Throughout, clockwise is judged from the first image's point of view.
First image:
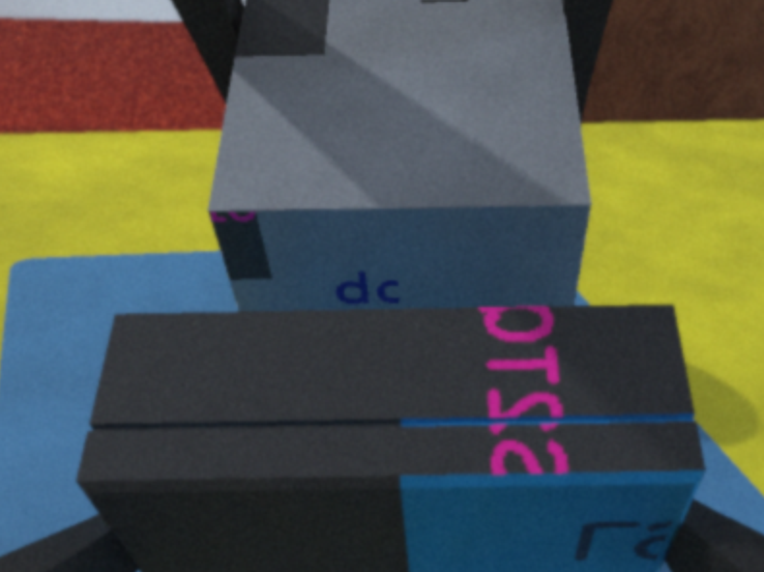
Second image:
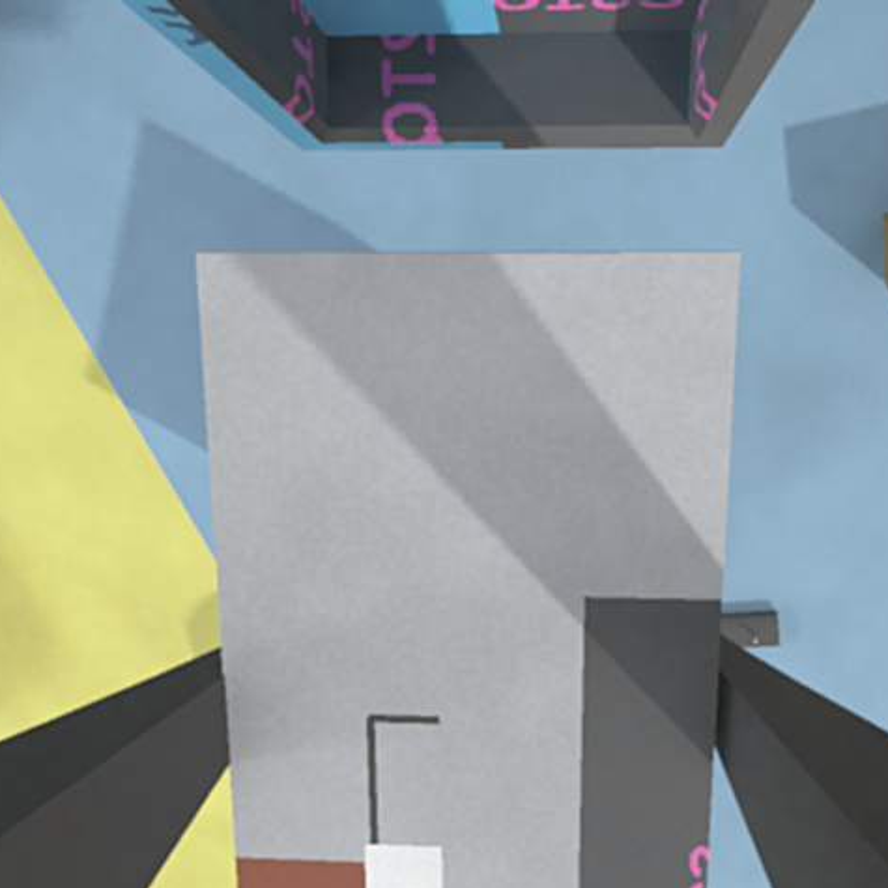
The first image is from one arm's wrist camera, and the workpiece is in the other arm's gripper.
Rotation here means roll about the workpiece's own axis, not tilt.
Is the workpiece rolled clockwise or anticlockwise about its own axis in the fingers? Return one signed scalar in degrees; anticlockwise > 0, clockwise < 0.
-3
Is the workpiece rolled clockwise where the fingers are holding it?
yes
